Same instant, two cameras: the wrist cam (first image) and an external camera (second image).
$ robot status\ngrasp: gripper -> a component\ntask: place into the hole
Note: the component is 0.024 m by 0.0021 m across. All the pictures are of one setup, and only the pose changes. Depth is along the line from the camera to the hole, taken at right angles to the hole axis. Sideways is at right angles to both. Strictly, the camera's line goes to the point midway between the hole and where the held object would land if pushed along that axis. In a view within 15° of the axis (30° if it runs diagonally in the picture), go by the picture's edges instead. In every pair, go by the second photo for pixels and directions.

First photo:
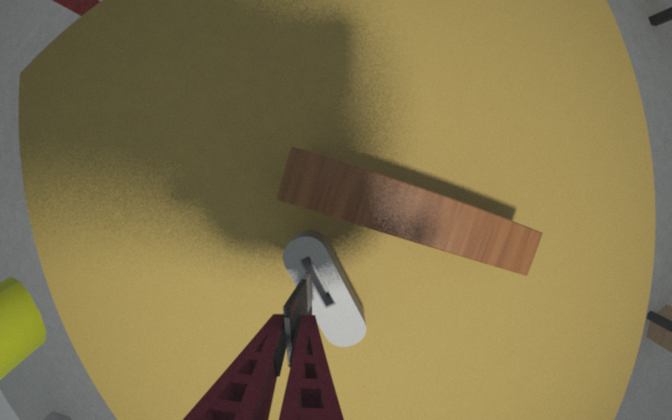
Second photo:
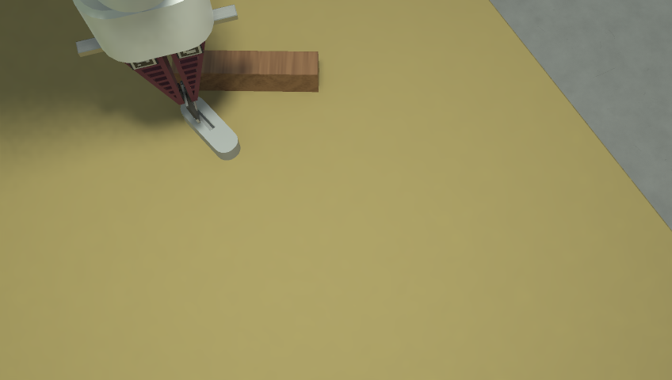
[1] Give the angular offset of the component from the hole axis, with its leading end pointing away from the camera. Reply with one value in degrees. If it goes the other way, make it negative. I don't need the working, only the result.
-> +1

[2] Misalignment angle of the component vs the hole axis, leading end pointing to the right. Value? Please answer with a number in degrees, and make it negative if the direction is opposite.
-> +7

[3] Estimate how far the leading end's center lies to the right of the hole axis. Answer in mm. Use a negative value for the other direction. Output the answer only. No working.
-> -2.3

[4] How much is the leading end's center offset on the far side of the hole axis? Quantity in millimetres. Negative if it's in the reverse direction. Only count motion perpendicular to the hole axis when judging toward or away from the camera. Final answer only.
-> -0.6
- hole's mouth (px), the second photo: (202, 117)
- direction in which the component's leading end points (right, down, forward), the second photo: [0.11, 0.29, 0.95]
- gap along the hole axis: 17.0 mm

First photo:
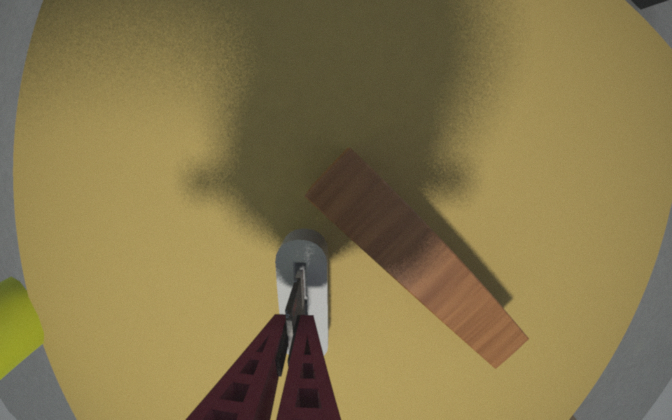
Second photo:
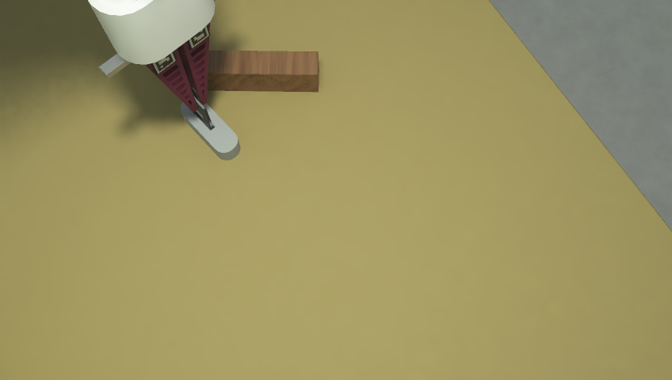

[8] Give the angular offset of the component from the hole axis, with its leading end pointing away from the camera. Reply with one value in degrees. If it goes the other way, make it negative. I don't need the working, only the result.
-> 0

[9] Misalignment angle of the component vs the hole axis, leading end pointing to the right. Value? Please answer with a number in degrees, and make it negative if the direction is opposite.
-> 0

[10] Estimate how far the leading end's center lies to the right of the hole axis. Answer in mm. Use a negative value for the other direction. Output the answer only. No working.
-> +0.6

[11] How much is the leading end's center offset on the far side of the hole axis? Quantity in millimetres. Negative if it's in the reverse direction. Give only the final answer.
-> -0.6
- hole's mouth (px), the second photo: (202, 117)
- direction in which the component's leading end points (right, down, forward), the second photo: [0.01, 0.34, 0.94]
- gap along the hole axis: 1.8 mm
